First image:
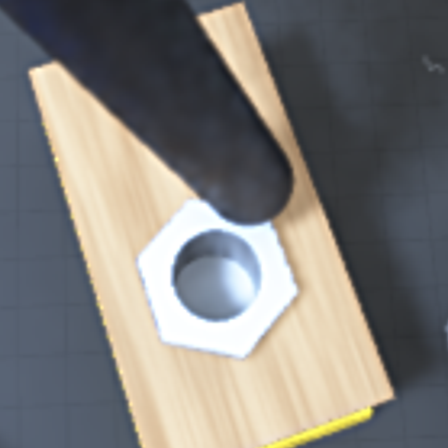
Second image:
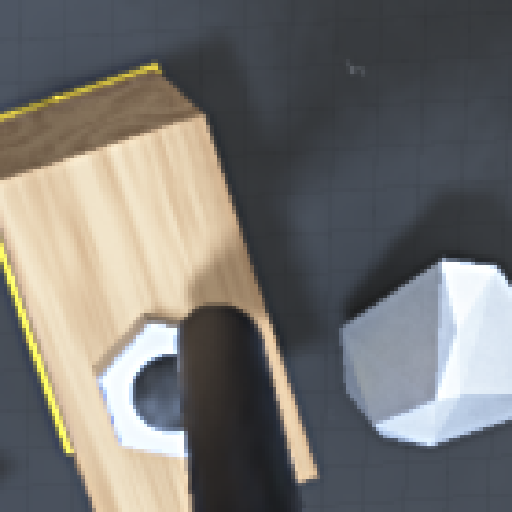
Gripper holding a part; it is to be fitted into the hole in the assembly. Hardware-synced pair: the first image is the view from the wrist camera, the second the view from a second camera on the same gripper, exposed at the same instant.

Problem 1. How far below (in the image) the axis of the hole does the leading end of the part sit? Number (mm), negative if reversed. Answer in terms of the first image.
-12.3
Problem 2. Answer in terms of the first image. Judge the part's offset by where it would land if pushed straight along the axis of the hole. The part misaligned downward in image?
No
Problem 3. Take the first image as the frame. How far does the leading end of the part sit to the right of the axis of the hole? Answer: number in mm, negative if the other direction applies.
+4.7
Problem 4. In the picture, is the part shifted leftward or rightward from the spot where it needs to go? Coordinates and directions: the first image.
It's shifted rightward.
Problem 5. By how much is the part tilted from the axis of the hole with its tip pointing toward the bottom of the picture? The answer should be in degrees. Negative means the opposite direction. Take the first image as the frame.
0
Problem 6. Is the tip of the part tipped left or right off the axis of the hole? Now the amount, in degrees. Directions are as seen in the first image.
13 degrees right
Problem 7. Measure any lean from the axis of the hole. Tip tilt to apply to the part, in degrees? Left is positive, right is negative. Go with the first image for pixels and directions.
+13°
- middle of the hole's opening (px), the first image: [216, 275]
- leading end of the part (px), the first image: [248, 180]
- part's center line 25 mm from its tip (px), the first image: [214, 139]
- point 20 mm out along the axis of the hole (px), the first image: [219, 252]
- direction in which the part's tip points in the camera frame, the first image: [0.23, 0.39, 0.90]
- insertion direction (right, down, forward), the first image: [0.00, 0.40, 0.92]
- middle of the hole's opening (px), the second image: [172, 393]
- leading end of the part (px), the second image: [219, 344]
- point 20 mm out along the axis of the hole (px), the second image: [207, 455]
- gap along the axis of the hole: 8.9 mm
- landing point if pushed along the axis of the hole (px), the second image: [203, 321]
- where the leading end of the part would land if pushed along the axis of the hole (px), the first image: [246, 193]
